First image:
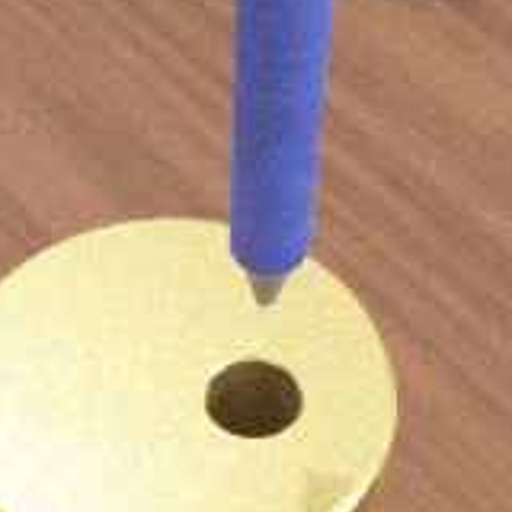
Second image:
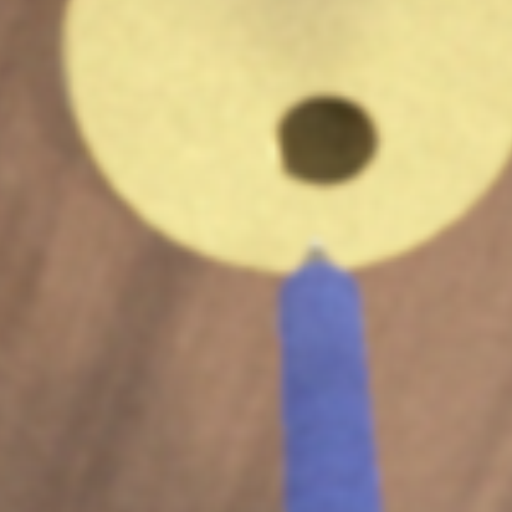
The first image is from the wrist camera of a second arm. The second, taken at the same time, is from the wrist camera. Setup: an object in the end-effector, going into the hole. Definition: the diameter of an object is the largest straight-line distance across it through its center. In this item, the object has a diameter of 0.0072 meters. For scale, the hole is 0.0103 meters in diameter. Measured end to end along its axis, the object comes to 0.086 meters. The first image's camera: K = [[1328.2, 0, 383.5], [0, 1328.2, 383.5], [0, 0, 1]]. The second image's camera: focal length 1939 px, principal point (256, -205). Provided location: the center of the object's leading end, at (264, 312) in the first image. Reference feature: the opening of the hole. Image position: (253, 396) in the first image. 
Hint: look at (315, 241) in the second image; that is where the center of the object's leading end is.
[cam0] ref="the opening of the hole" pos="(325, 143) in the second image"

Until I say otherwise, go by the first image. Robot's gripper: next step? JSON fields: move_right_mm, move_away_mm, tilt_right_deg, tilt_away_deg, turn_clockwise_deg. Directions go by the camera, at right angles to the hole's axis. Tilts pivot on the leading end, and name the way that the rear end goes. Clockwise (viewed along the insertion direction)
{"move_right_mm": -0.6, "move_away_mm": 2.1, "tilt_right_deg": 0, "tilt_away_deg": 0, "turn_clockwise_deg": 0}
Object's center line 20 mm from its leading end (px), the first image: (273, 161)
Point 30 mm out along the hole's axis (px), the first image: (264, 198)
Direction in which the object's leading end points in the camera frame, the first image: [-0.11, 0.59, 0.80]
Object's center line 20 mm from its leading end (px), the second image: (324, 366)
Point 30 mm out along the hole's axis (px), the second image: (339, 306)
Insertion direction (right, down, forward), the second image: [0.00, -0.30, 0.95]
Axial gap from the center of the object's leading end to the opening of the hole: 17 mm
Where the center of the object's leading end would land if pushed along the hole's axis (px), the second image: (310, 156)
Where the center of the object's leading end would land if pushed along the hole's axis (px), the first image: (258, 412)
